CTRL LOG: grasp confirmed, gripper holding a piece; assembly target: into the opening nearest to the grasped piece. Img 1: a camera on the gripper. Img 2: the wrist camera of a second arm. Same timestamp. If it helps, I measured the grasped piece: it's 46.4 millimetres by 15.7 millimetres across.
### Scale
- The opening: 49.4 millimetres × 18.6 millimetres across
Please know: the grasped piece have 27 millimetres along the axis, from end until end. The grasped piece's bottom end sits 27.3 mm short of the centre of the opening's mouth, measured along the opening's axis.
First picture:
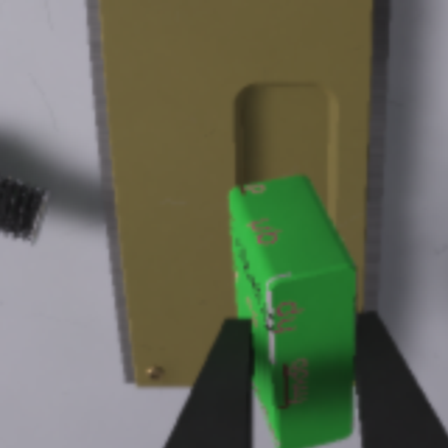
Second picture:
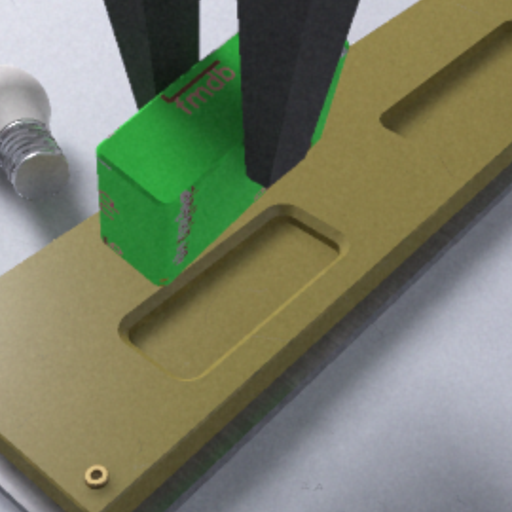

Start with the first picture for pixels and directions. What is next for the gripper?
Swing the piece's back end 16° to the left and 9° toward the viewer, pivoting on its leading end. Twist it 2° clockwise, as seen from its back end. Move the piece 2.9 mm to the right and 3.1 mm toward the viewer. Then guide it straight in.

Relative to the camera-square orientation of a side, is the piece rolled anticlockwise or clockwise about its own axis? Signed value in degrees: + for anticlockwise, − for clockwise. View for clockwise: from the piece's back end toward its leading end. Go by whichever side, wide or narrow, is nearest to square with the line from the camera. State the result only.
-15
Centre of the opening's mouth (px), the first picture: (286, 194)
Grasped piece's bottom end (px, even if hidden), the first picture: (273, 272)
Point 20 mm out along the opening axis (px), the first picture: (287, 240)
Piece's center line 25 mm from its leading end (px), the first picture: (311, 360)
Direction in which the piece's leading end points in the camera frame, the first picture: [-0.32, -0.53, 0.78]
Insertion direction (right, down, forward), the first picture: [-0.05, -0.42, 0.91]
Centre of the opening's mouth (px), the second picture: (239, 283)
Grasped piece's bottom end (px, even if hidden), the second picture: (216, 184)
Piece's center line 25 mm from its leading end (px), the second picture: (229, 101)
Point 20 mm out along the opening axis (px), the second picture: (239, 212)
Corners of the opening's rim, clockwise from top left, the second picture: (119, 329), (282, 204), (347, 243), (187, 379)
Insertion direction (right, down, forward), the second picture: [-0.03, 0.70, 0.71]
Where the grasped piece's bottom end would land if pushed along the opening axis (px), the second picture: (218, 285)
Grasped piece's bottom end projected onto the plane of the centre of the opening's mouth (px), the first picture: (273, 206)
